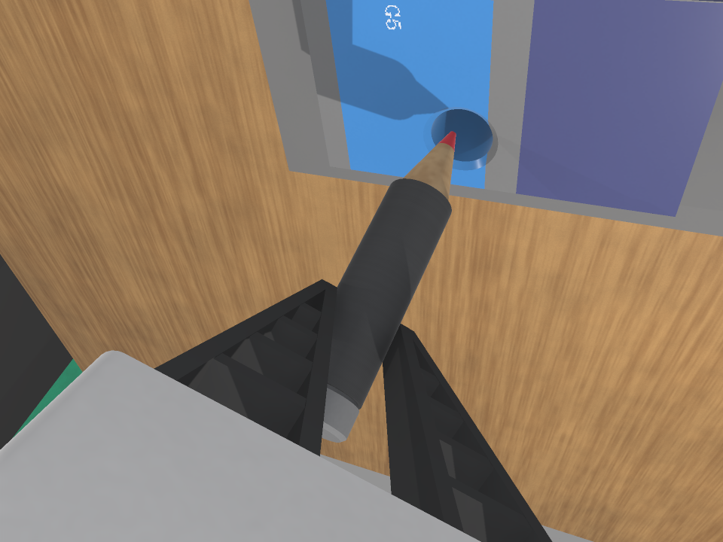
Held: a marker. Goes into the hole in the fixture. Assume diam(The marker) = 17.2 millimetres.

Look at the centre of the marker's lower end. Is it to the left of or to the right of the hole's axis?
left
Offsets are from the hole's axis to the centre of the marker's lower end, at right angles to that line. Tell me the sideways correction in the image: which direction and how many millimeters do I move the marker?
Right, 2.4 mm
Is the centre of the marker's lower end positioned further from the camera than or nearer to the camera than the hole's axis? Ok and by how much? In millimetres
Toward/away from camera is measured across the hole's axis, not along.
6.5 mm nearer
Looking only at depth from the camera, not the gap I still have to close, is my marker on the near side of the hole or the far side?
It's on the near side.
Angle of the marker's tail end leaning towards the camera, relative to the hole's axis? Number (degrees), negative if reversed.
-15
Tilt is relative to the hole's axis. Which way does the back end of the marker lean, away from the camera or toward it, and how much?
Away from the camera, 15 degrees.
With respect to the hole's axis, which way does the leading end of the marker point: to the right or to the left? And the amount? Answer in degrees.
3° right
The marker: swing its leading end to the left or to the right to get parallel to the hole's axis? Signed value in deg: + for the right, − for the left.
-3
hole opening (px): (459, 140)
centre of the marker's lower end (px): (453, 133)
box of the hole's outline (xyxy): [429, 112, 491, 165]
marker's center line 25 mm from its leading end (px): (417, 206)
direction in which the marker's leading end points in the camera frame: [0.42, -0.83, 0.38]
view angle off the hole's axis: 38°
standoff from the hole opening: 6.7 mm
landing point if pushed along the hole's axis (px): (459, 119)
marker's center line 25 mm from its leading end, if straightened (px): (427, 193)
